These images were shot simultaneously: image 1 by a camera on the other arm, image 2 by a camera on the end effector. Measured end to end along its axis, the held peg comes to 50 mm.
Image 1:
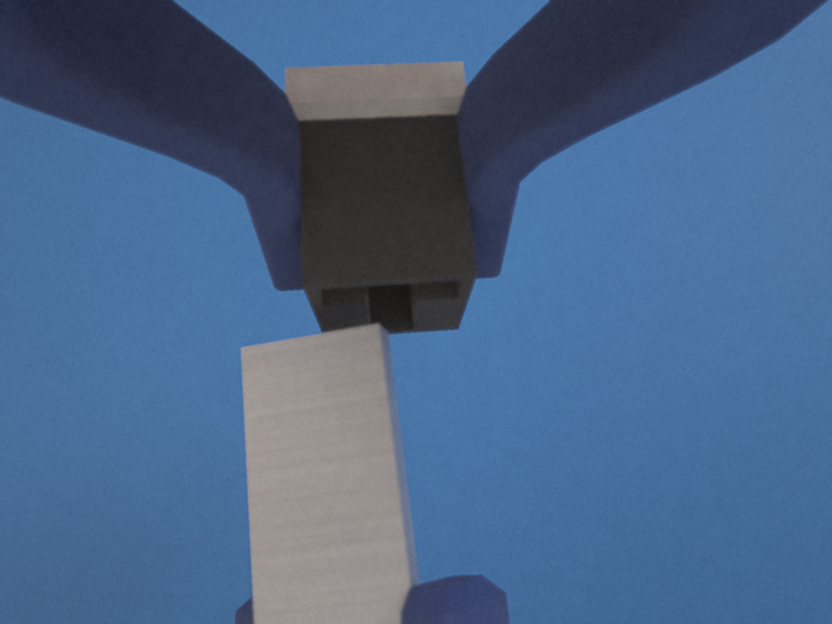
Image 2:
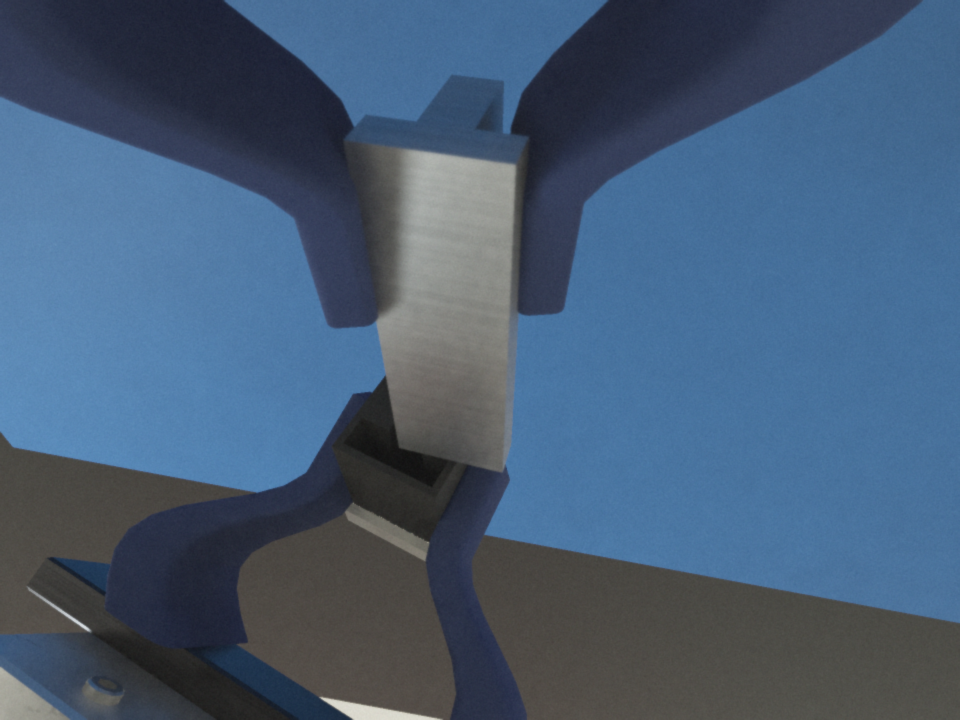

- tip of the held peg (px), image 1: (331, 348)
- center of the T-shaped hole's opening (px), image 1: (391, 310)
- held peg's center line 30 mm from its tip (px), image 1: (355, 603)
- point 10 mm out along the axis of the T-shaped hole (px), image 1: (397, 388)
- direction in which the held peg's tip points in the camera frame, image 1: [-0.14, -0.96, 0.26]
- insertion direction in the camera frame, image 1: [-0.09, -0.94, 0.34]
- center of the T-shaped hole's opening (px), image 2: (413, 424)
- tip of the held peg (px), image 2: (465, 418)
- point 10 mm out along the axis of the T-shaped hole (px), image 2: (408, 390)
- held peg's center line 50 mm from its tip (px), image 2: (454, 114)
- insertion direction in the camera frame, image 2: [-0.01, 0.60, 0.80]
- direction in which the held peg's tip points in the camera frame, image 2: [0.00, 0.67, 0.74]
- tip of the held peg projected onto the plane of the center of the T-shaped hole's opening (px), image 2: (466, 429)
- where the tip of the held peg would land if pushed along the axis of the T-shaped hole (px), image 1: (330, 323)

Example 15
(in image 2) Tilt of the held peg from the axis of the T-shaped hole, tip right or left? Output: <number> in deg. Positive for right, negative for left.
0

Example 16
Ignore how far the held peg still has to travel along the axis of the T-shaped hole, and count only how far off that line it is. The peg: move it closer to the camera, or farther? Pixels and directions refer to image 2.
Farther

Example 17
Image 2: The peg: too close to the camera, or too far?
Too close

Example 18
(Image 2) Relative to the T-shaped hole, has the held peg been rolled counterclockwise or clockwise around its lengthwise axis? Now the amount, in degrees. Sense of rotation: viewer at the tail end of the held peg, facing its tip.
counterclockwise, 12°

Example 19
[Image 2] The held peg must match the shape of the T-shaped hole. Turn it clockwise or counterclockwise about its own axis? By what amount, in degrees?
clockwise, 12°

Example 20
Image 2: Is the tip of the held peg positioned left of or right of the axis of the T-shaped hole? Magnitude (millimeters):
right, 8.5 mm

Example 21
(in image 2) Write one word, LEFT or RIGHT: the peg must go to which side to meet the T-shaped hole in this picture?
LEFT

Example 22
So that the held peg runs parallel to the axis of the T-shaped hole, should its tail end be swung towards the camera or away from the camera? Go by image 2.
towards
